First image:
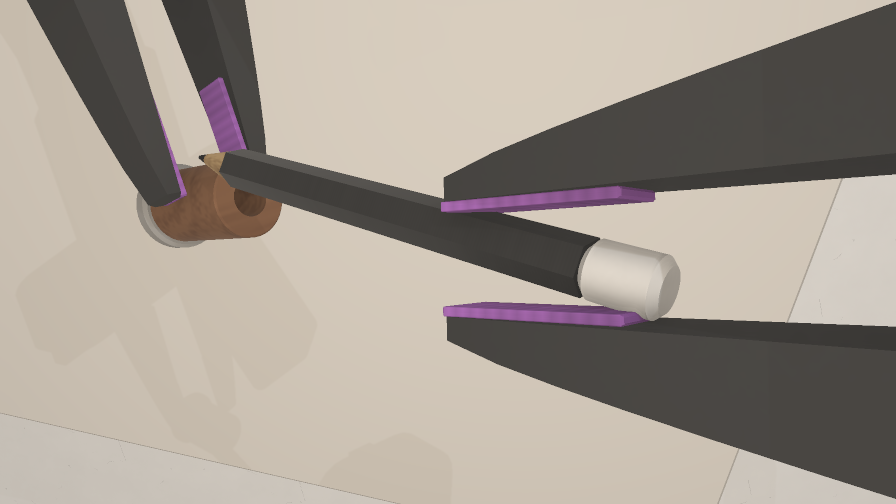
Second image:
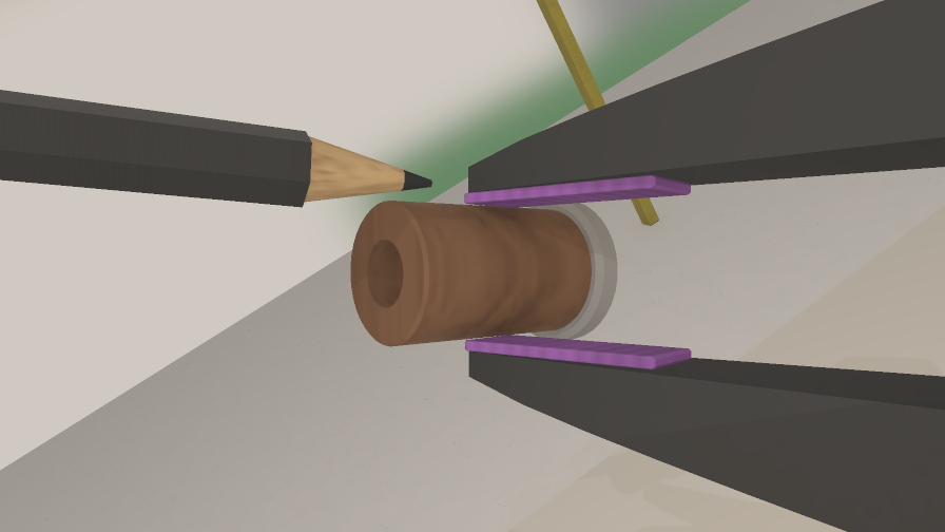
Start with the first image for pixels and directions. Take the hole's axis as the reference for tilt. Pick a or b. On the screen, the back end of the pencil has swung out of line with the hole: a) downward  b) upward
a
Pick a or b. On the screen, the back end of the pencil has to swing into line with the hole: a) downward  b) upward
b
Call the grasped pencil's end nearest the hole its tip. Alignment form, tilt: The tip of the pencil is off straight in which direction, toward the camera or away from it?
The tip is off straight by 3.8° away from the camera.
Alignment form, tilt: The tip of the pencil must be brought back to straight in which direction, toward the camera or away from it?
The tip must be brought back 3.8° toward the camera.
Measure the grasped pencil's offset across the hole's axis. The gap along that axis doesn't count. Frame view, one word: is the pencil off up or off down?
up
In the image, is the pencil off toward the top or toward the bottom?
Top
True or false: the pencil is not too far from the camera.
True
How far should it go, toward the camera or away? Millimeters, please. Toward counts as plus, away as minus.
-10.0 mm
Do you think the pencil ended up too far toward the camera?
Yes
